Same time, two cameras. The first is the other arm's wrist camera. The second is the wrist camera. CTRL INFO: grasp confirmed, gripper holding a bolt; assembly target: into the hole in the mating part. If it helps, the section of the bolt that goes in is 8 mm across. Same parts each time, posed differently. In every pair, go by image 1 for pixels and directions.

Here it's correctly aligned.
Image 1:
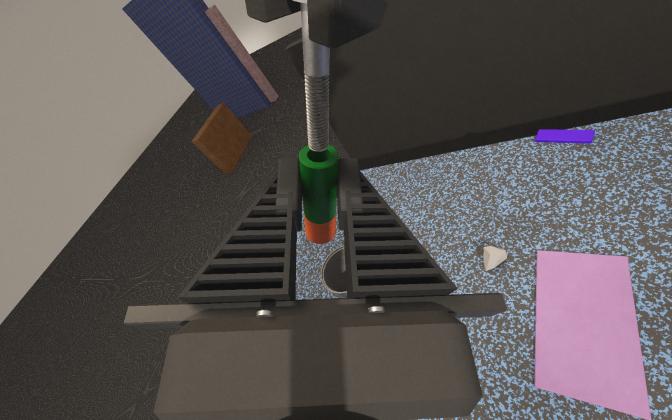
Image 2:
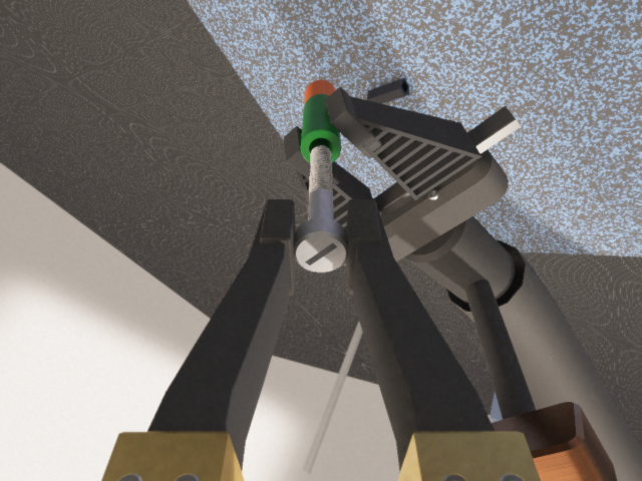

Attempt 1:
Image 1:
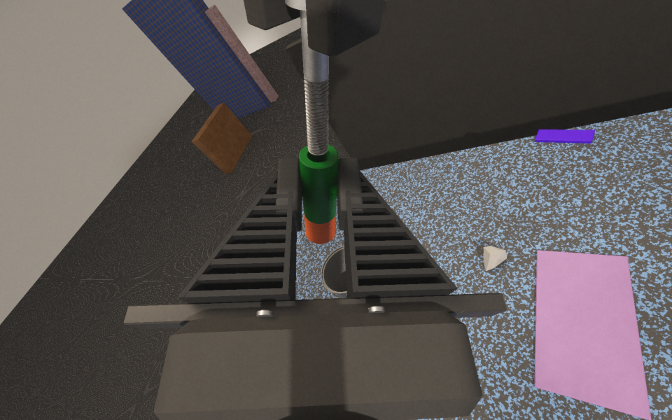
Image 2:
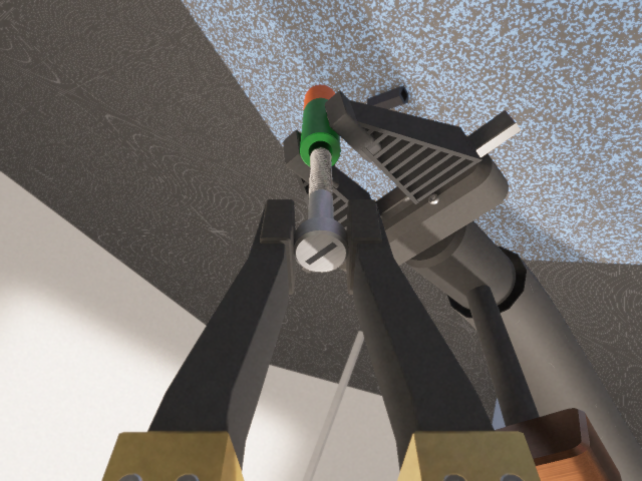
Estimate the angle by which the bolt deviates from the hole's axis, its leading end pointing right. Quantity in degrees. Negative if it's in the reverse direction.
0
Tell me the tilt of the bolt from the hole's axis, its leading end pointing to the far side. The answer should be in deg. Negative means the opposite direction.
0
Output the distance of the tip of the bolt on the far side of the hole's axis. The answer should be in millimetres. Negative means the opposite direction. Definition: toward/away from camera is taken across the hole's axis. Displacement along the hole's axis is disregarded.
-0.5
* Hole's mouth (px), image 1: (318, 154)
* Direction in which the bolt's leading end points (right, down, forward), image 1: [-0.03, 0.64, 0.77]

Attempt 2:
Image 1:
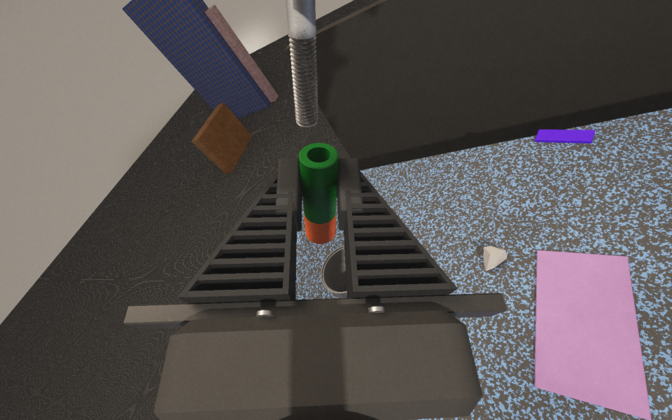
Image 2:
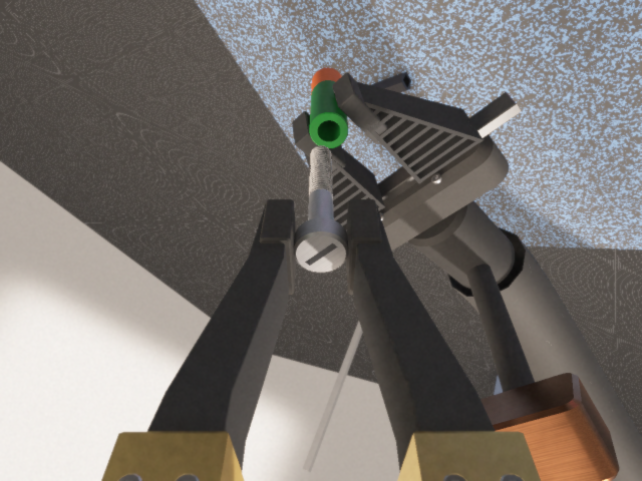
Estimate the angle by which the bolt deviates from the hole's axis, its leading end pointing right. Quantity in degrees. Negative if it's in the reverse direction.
0
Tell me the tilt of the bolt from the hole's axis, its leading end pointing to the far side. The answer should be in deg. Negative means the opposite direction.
0
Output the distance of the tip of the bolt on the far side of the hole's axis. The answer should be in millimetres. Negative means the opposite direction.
0.7
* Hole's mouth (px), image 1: (318, 154)
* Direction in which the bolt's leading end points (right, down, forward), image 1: [-0.03, 0.64, 0.77]

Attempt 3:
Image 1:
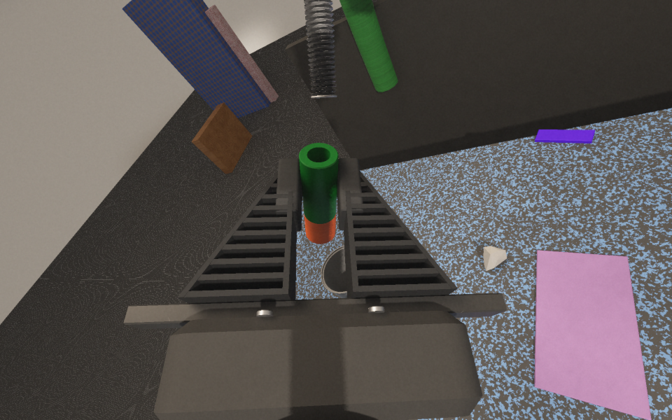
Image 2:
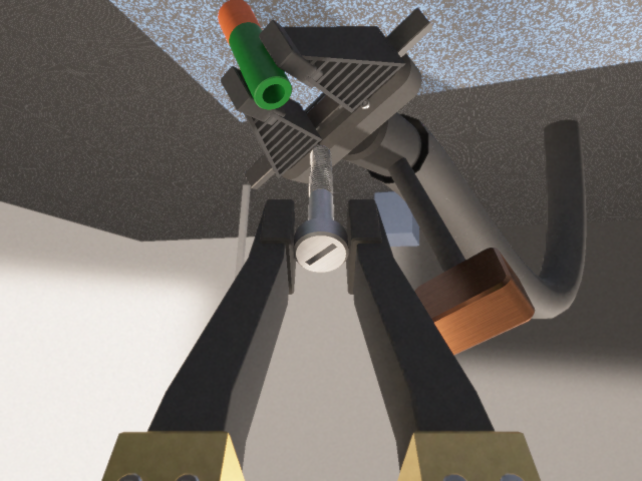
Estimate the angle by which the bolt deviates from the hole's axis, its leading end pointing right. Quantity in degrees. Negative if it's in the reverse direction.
3
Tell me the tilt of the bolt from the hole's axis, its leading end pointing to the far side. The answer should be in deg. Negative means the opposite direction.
-30
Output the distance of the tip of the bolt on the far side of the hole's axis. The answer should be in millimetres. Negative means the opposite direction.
-9.8
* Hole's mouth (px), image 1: (318, 154)
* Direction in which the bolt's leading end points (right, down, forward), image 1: [0.05, 0.94, 0.34]
